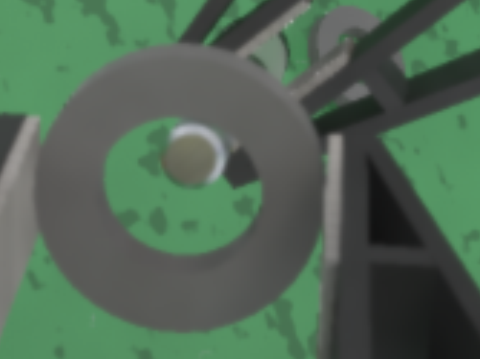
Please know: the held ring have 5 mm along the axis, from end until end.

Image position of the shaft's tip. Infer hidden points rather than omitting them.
(191, 158)

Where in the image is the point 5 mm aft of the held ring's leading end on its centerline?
(179, 195)

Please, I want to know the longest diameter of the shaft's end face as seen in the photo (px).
51 px

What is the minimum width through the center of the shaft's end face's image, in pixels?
51 px

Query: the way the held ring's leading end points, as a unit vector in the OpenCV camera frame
[0.02, -0.17, 0.98]

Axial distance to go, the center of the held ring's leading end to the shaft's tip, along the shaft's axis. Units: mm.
Can't tell exactly when looking along the axis: probably 0 to 15 mm. A look from the side would settle it.

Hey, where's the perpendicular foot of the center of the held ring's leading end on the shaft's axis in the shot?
(184, 169)

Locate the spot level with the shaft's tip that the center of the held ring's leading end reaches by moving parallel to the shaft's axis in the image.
(190, 167)

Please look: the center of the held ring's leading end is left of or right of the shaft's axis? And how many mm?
0 mm

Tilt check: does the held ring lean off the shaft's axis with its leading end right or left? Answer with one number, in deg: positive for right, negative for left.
0

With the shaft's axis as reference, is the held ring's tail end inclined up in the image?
no

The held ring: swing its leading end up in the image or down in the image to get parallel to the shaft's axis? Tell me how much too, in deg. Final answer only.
down, 9 degrees

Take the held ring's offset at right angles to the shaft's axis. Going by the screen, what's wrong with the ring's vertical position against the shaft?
It's low
